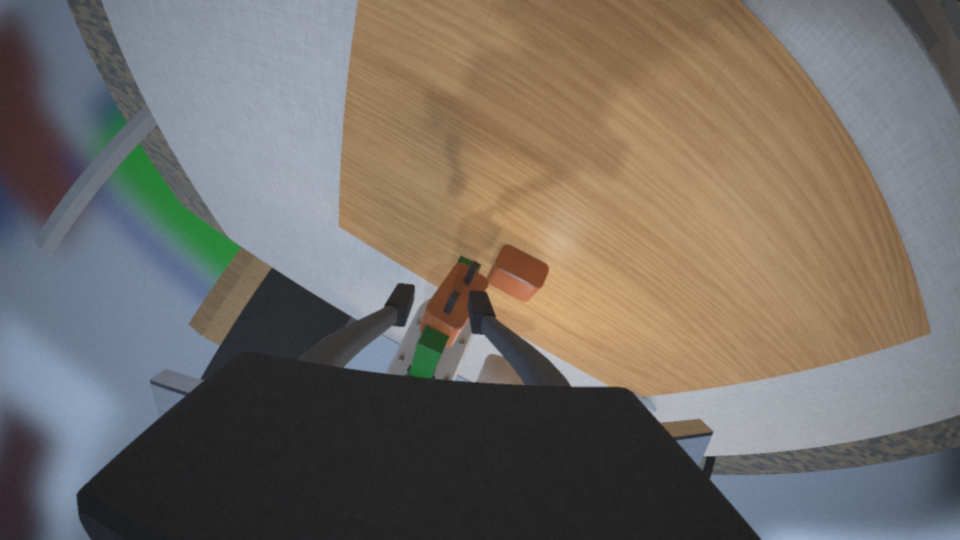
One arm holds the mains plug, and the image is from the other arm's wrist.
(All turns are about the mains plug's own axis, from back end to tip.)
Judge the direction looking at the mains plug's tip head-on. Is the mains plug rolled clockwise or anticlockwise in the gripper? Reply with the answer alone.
clockwise
